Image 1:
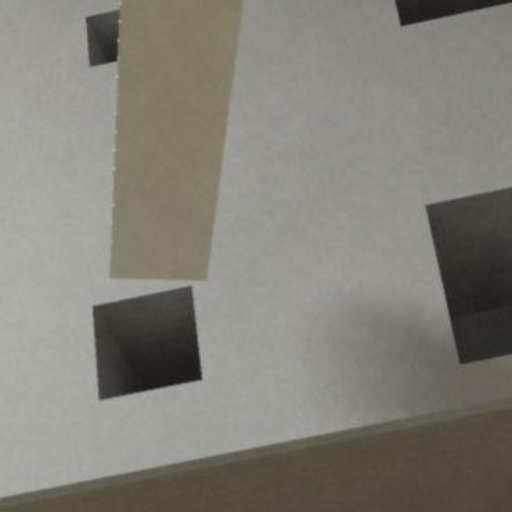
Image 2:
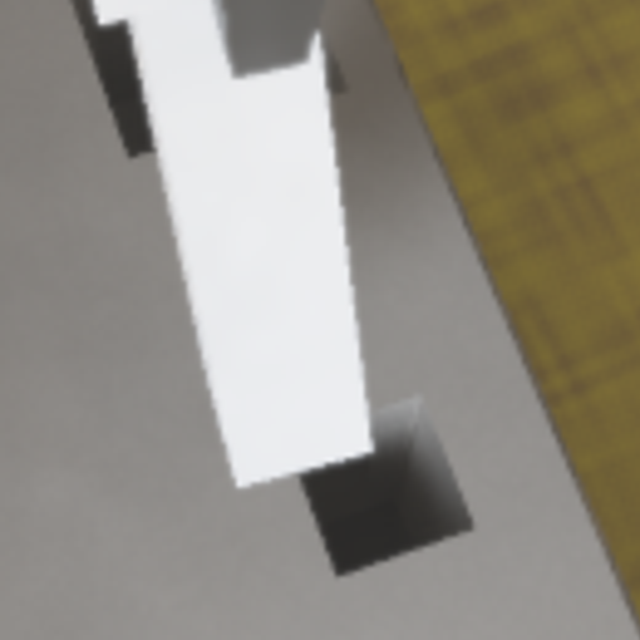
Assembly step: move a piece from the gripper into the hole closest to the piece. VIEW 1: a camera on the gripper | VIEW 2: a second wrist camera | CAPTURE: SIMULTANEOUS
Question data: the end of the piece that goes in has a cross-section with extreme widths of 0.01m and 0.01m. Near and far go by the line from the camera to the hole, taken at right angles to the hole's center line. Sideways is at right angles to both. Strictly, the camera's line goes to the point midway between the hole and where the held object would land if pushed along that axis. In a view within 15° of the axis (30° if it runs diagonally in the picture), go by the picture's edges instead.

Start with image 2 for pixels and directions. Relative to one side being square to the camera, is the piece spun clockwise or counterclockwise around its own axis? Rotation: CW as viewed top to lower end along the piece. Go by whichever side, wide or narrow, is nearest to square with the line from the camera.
counterclockwise

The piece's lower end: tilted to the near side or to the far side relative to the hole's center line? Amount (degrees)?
13.8 degrees to the near side

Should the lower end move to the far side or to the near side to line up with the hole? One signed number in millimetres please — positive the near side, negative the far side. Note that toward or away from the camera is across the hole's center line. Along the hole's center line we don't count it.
0.8

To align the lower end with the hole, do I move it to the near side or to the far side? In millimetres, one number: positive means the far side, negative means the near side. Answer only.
-0.8

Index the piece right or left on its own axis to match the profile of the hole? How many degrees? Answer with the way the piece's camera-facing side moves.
5.5 degrees right

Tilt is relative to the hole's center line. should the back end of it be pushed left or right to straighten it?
right

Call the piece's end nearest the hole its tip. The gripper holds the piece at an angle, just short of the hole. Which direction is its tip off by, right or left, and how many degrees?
Right, 9.6 degrees
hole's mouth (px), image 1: x=146, y=342
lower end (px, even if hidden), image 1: x=158, y=240
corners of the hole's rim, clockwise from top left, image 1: x=92, y=305, x=192, y=285, x=202, y=380, x=98, y=400
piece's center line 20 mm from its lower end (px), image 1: x=168, y=128
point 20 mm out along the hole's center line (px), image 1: x=95, y=256
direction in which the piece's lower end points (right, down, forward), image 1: [-0.10, 0.62, 0.78]
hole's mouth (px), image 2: x=380, y=484
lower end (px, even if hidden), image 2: x=288, y=416
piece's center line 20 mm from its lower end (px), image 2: x=259, y=250
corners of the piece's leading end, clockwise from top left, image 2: x=214, y=383, x=332, y=352, x=364, y=451, x=242, y=484
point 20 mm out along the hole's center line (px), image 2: x=399, y=400
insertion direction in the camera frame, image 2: [-0.04, 0.44, 0.90]
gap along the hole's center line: 10.0 mm
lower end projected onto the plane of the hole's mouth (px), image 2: x=284, y=458
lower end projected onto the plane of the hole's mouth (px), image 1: x=180, y=283

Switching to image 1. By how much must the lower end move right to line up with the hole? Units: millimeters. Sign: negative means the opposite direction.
-6.3

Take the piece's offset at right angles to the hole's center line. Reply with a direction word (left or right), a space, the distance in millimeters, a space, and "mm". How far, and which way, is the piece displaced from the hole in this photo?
right 6.3 mm
